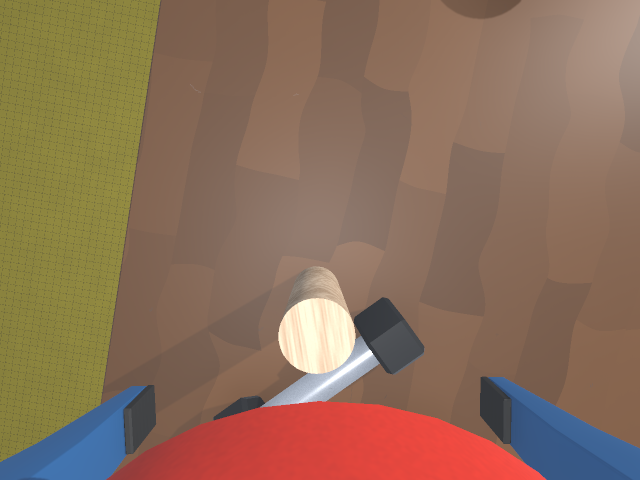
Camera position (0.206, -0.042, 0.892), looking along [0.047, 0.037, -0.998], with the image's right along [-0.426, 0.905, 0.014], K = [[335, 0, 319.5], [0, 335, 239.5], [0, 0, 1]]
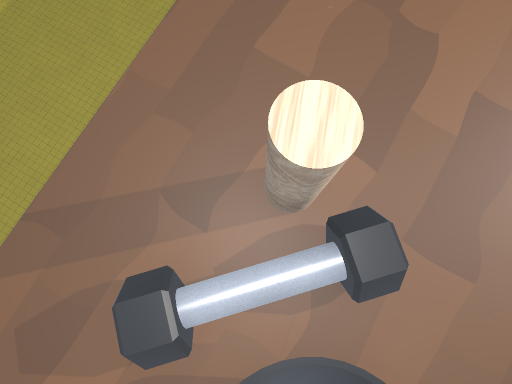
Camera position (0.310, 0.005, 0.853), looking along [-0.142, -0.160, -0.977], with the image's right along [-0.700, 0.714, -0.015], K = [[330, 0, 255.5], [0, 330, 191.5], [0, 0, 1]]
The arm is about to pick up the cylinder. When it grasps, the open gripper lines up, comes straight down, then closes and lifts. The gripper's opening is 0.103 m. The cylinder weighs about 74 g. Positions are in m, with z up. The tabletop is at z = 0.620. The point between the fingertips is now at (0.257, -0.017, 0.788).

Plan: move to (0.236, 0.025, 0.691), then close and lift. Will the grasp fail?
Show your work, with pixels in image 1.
Open fingertips: (308, 313) and (476, 310)
Their height above the table: 0.071 m
Way in: a finger hits the cylinder at (302, 325).
Answer: Yes
